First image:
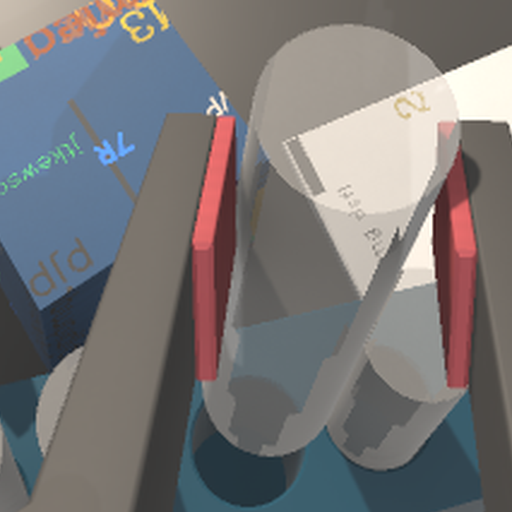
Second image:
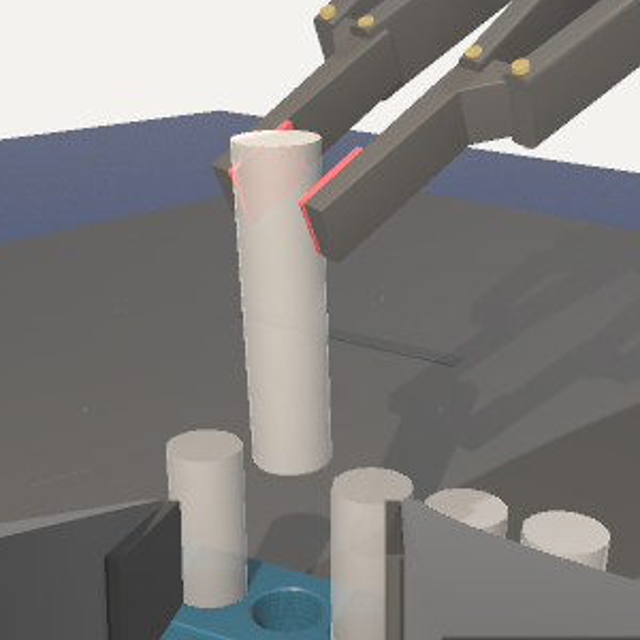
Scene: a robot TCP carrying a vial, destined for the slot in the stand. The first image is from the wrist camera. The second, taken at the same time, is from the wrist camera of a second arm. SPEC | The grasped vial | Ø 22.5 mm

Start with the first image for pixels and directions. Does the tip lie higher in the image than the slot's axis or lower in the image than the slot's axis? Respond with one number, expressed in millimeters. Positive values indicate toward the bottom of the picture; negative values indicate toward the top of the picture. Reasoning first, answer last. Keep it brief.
Tip at (269, 382), slot at (249, 440)
Gap along the axis ≈ 50.5 mm
Pushed straight in, it lands at (246, 452)
Its miss has a component of 12.3 px toward the bottom of the picture
Scale that way ≈ 5.55 px/mm
Offset = 12.3 / 5.55 = 2.2 mm
=> +2.2
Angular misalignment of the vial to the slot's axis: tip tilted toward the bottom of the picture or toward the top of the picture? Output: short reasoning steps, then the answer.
Tip at (269, 382)
50 mm back along its center line: (308, 262)
If it were straight, that would be at (303, 277)
The difference has a component of 15.2 px toward the top of the picture
At about 7.62 px/mm, that's 15.2 / 7.62 = 2.0 mm
Its upper end leans asin(2.0 / 50) = 2° that way, so its tip points toward the bottom of the picture
=> down
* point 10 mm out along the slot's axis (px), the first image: (253, 428)
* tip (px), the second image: (292, 459)
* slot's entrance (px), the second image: (287, 608)
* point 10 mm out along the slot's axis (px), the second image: (287, 581)
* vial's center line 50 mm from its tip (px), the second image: (283, 292)
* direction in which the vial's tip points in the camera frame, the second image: [0.01, 0.89, 0.46]
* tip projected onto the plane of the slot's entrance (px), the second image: (294, 606)
